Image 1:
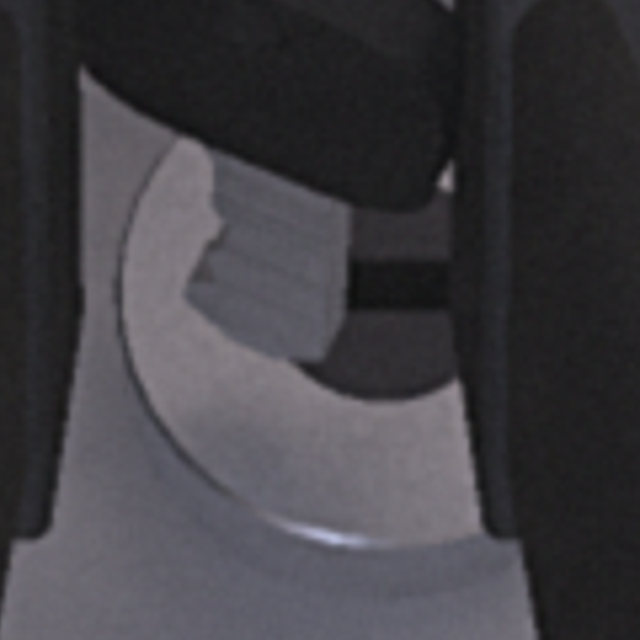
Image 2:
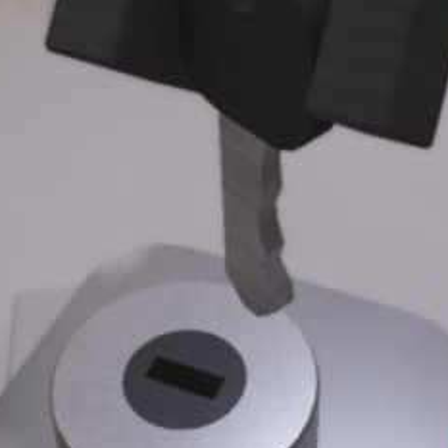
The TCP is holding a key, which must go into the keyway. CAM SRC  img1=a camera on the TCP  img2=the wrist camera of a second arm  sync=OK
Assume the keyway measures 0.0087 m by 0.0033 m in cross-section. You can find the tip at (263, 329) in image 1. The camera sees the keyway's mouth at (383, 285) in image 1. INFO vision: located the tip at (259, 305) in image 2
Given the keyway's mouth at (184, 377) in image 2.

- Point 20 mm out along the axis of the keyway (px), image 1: (395, 142)
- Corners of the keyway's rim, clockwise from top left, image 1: (306, 258), (459, 258), (460, 313), (306, 313)
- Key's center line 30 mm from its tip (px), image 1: (264, 96)
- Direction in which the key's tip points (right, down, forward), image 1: [0.00, 0.46, 0.89]
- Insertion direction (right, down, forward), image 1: [0.00, 0.46, 0.89]
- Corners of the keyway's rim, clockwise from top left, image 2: (156, 355), (226, 378), (213, 401), (143, 377)
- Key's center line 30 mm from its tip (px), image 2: (255, 84)
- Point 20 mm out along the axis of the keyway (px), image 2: (174, 251)
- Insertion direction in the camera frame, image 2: [0.01, 0.78, 0.62]
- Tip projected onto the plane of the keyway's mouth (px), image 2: (260, 357)
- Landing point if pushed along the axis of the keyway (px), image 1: (263, 385)

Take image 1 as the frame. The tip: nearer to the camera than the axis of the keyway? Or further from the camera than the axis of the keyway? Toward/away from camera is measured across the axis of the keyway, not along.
Nearer

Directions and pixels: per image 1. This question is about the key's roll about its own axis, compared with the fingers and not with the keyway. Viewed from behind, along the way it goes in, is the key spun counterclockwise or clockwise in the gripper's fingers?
clockwise

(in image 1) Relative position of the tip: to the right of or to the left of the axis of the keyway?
Left

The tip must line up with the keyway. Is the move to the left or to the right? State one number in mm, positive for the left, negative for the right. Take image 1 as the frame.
-6.5

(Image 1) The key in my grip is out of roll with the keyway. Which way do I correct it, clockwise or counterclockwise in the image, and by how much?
Counterclockwise, by 25°.

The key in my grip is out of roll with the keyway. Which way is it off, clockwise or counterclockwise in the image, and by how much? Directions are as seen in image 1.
Clockwise, by 25°.

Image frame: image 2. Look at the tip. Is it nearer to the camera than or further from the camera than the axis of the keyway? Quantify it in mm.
Further, 2.3 mm

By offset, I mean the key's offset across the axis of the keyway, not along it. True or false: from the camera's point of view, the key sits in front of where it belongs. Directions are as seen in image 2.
False
